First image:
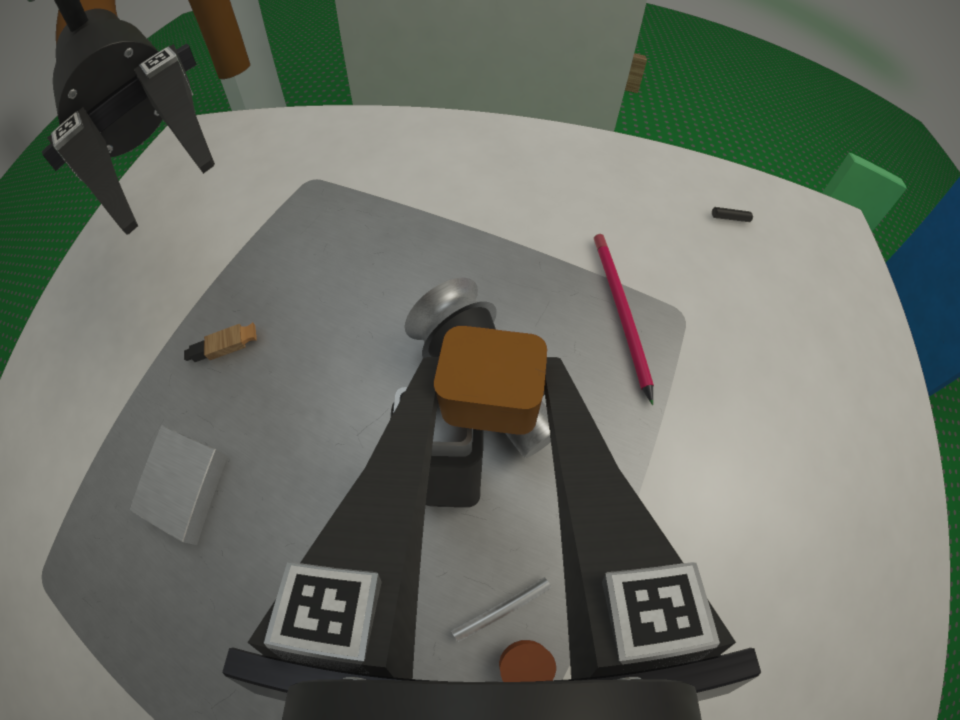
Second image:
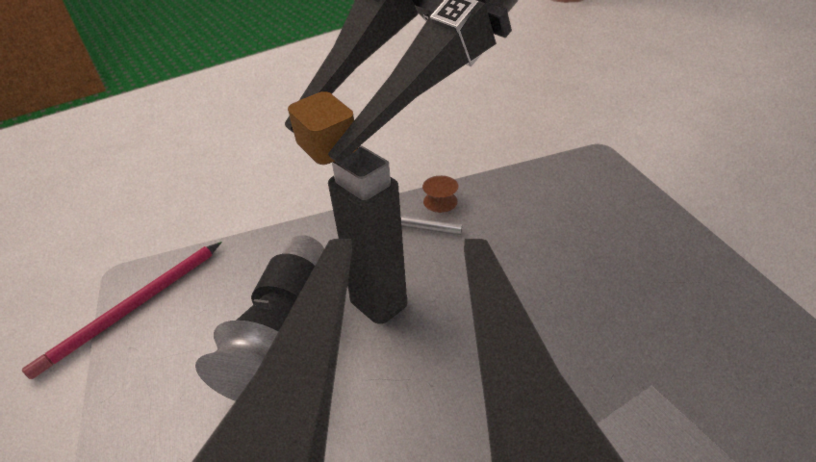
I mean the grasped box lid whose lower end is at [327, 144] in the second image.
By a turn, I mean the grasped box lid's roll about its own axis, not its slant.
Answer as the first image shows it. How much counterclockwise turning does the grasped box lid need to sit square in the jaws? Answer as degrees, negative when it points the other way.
+7.9
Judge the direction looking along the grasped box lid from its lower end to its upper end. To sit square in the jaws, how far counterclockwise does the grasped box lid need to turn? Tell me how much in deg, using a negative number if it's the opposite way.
-7.9
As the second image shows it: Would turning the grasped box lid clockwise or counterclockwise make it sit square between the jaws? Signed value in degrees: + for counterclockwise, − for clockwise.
+7.9
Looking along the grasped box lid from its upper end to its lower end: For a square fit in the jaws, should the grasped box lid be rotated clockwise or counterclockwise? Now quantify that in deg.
counterclockwise, 7.9°
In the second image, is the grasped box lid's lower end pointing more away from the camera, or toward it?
away
